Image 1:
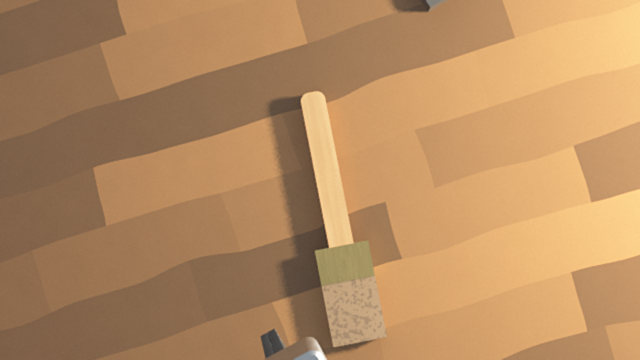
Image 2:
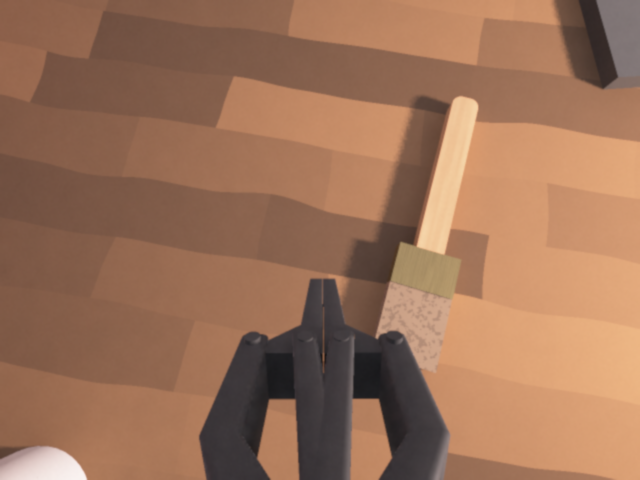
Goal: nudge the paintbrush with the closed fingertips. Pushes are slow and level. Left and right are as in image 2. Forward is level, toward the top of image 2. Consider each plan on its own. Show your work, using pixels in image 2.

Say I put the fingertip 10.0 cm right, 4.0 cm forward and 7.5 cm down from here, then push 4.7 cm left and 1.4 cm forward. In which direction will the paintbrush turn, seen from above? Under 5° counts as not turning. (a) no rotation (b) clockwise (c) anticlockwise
Center of mass: [429, 244]
Path: [475, 240] to [402, 219]
Looking along the push, its line passes 1.1 cm right of the center of mass.
Pushing on the right turns it counterclockwise.
Answer: c

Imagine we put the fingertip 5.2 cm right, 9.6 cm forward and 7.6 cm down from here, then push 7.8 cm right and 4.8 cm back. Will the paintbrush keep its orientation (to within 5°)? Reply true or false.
Center of mass: [429, 244]
Path: [396, 162] to [517, 228]
Looking along the push, its line passes 4.0 cm left of the center of mass.
Pushing on the left turns it clockwise.
Answer: false

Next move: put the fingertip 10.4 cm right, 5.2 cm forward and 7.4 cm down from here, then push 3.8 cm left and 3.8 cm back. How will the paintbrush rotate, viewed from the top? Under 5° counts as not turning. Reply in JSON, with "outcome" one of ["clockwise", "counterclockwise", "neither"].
Center of mass: [429, 244]
Path: [479, 221] to [426, 278]
Looking along the push, its line passes 1.3 cm left of the center of mass.
Pushing on the left turns it clockwise.
Answer: {"outcome": "clockwise"}
